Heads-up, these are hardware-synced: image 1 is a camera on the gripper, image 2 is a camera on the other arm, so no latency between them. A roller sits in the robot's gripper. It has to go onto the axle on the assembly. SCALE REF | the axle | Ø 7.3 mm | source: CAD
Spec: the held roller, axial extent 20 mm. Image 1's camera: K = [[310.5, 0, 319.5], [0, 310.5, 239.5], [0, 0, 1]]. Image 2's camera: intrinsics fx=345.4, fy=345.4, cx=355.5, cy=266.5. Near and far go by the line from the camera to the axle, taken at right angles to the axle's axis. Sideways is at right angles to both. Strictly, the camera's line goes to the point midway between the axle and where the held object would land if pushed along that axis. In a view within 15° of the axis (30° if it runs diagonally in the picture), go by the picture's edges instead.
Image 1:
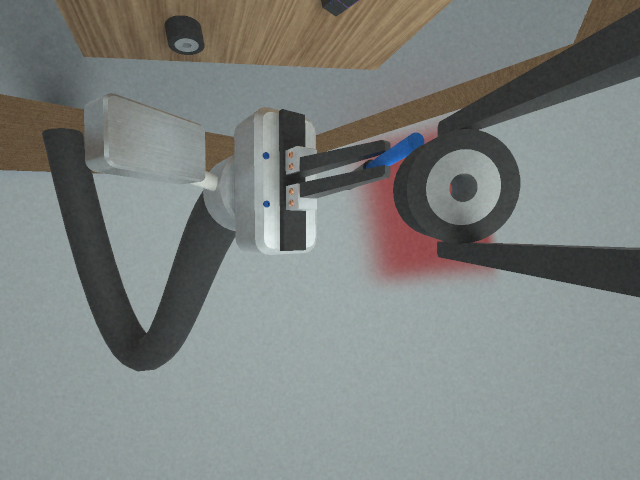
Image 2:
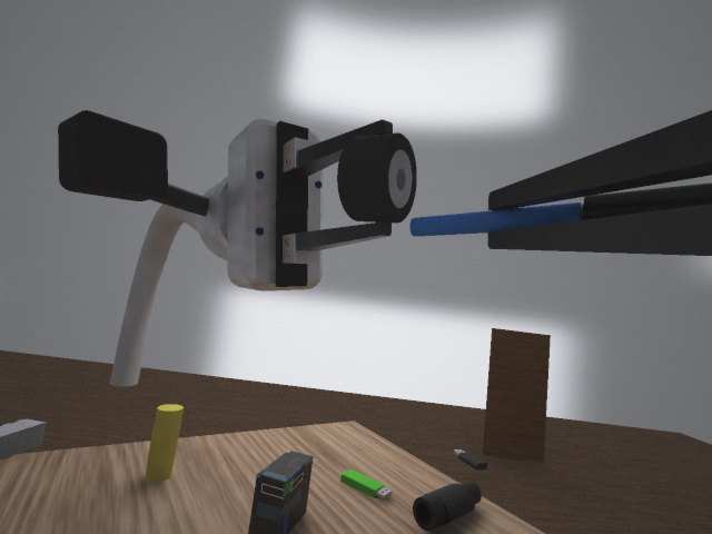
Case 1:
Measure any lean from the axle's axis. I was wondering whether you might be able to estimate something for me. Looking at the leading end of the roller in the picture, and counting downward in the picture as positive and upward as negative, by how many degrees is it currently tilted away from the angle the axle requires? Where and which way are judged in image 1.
-2°
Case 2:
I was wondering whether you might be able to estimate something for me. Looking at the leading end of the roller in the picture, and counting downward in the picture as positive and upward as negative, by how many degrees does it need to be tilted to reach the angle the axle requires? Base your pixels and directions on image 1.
+2°
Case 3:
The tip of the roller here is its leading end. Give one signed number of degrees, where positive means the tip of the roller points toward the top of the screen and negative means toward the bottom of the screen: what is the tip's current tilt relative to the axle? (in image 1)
2
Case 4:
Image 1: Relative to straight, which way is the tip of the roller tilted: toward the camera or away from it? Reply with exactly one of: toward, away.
away
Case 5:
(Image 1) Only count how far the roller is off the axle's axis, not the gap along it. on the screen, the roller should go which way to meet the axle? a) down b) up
b
